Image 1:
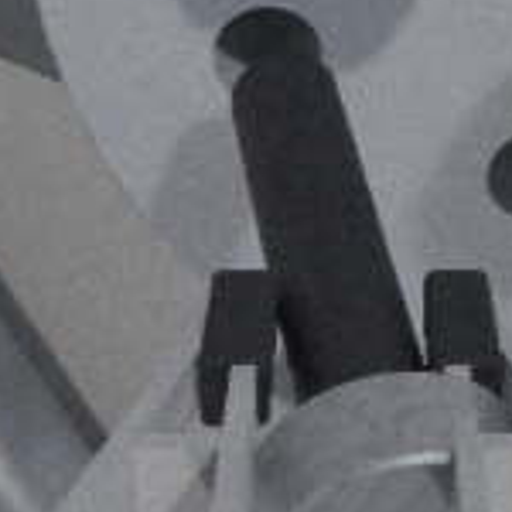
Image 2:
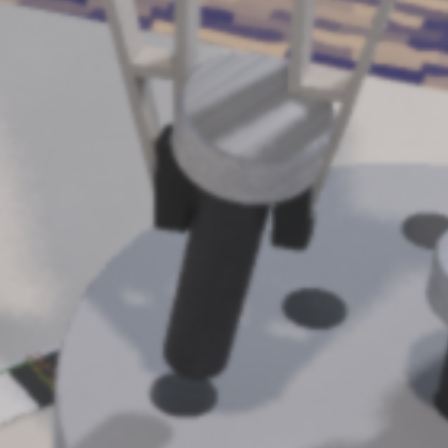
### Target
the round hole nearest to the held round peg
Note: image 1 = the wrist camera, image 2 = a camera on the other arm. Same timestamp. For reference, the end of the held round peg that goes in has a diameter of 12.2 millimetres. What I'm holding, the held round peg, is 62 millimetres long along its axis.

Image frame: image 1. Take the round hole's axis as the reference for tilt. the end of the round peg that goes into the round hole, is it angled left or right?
left
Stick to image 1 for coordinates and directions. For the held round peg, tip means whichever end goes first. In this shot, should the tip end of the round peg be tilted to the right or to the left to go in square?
It should be tilted to the right.
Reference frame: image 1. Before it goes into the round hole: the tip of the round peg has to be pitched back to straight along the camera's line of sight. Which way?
Away from the lens
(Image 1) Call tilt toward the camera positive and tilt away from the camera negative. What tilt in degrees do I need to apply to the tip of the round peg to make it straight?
-9.9°
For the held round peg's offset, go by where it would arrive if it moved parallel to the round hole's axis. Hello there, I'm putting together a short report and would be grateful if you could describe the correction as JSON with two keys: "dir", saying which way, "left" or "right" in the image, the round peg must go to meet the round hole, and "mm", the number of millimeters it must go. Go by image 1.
{"dir": "left", "mm": 1.5}
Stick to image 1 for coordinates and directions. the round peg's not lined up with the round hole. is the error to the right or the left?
to the right
